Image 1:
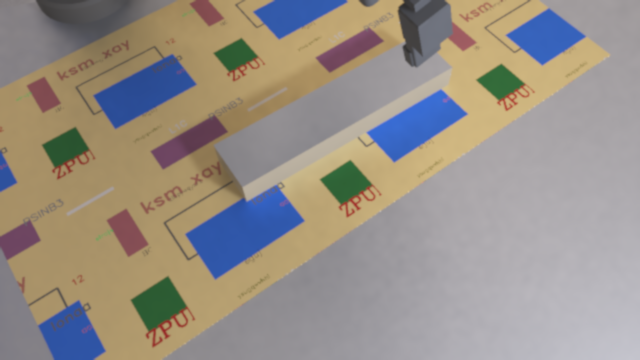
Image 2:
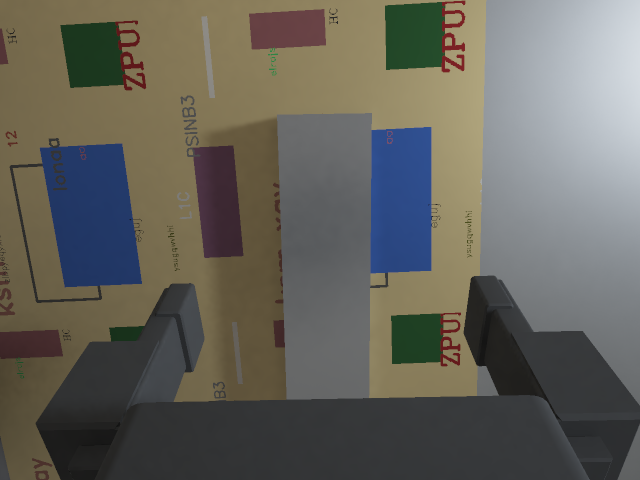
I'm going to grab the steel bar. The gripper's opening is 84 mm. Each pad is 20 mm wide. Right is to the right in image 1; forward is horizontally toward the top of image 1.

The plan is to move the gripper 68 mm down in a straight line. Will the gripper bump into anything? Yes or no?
No
